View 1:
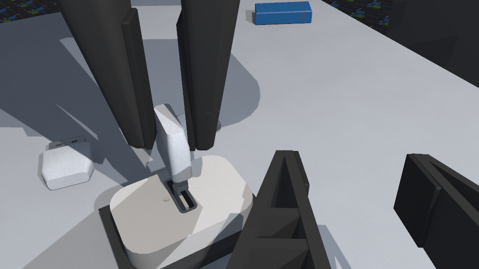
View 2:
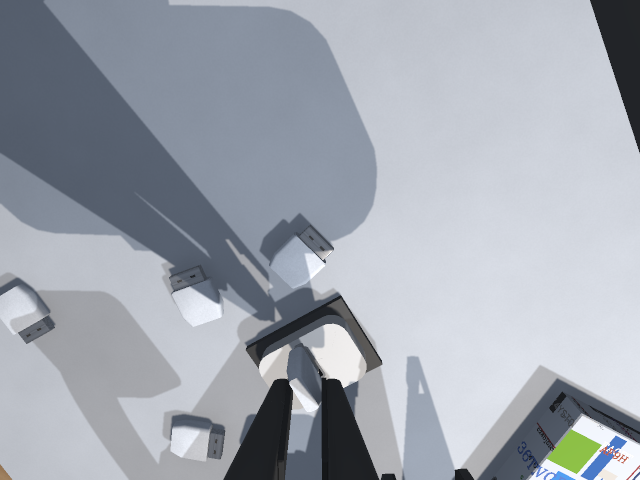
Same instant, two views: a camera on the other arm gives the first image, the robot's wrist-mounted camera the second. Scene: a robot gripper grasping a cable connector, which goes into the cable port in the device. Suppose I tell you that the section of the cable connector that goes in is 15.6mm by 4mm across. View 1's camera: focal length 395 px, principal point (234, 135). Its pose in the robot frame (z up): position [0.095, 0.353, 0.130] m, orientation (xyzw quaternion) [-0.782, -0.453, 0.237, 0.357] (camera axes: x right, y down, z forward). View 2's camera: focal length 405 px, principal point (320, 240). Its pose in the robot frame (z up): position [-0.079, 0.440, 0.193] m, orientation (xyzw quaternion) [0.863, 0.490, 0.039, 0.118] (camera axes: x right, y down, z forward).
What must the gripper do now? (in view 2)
Swing the cable connector's tail end 3° left, pivoting on its tip. Twist it 4° counterclockwise, as seen from its tail end. Shift the cable connector 2.4 mm right and 4.9 mm to the far side. Then push it straight in.

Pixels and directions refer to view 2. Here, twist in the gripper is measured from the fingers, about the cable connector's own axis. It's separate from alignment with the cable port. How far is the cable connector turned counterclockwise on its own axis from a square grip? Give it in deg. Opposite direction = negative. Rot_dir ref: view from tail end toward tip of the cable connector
28

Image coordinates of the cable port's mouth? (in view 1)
(180, 193)

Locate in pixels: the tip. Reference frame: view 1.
(176, 176)

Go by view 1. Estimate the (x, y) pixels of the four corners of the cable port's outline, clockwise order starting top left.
(165, 182), (177, 177), (195, 206), (182, 211)

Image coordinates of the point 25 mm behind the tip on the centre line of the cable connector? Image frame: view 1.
(168, 121)

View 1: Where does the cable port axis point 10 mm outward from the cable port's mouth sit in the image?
(176, 173)

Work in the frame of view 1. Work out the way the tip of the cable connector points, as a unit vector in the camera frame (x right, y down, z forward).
[0.00, 0.76, 0.66]

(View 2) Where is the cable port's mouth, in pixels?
(310, 363)

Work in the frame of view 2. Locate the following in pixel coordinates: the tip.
(306, 357)

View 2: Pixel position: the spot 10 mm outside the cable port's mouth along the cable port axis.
(309, 376)

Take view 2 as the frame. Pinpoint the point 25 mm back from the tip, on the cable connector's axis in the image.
(304, 392)

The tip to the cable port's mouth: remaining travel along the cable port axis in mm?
3.6 mm

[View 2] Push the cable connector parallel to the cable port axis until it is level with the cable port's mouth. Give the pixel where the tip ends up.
(306, 353)

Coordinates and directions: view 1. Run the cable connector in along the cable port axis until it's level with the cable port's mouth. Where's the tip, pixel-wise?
(177, 183)
